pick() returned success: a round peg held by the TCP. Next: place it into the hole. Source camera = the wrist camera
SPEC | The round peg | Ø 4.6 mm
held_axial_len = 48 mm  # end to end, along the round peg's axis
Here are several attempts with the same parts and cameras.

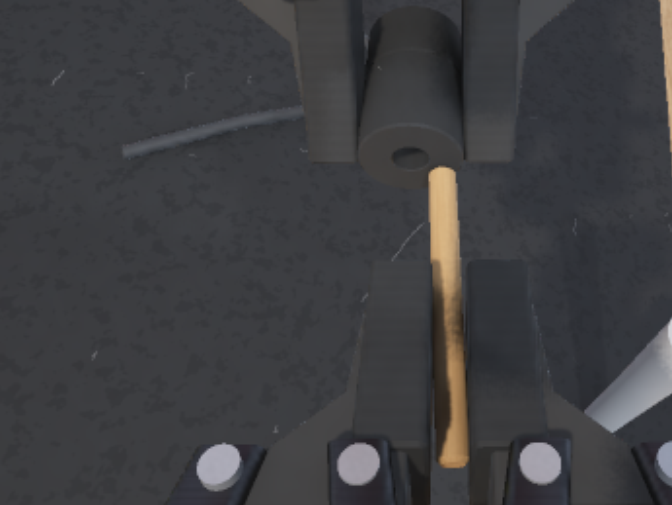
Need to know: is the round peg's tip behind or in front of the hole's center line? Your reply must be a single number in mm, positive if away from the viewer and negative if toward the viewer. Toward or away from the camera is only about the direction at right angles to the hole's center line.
2.0

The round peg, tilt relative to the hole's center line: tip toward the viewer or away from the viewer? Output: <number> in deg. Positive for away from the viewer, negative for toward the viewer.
0

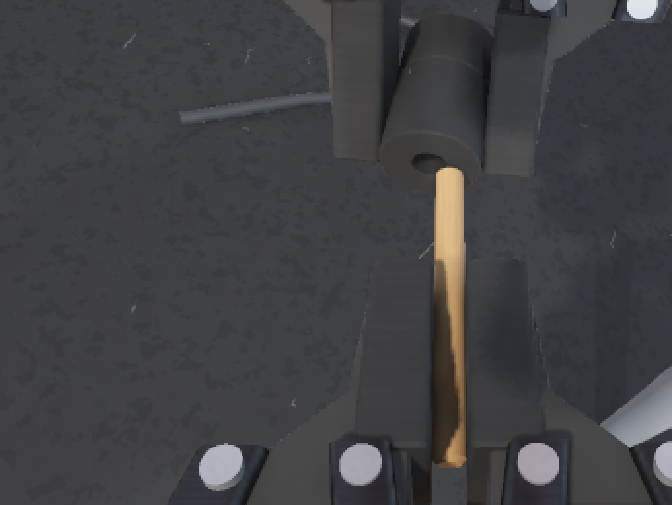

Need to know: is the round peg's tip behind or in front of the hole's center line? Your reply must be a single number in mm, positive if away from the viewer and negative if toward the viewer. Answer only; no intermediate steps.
-0.7

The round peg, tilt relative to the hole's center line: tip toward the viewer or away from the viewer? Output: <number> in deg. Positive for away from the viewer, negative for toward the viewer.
2

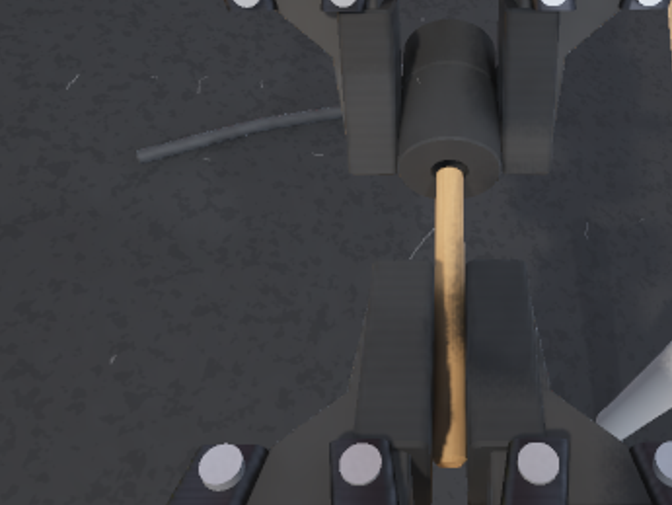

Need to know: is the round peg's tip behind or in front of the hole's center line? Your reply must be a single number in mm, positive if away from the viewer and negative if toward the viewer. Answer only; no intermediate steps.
0.0

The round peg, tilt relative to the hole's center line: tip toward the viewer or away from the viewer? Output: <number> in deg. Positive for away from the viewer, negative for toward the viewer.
0

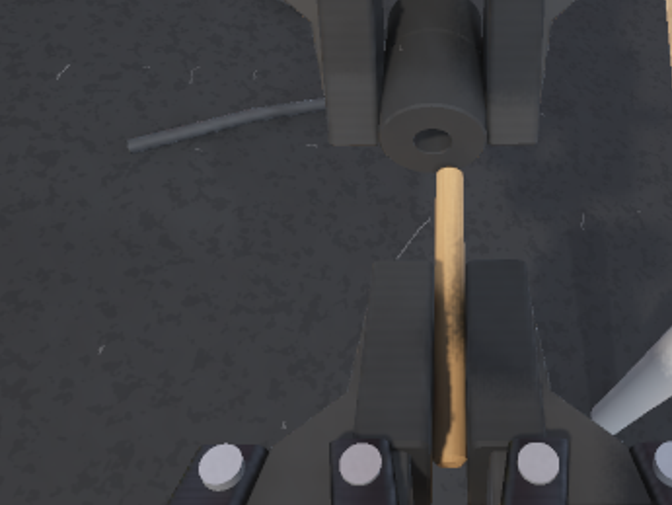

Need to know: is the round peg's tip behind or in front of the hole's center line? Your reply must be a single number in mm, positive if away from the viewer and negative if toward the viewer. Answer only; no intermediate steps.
5.8

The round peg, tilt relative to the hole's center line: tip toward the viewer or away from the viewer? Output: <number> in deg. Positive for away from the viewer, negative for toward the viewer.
0
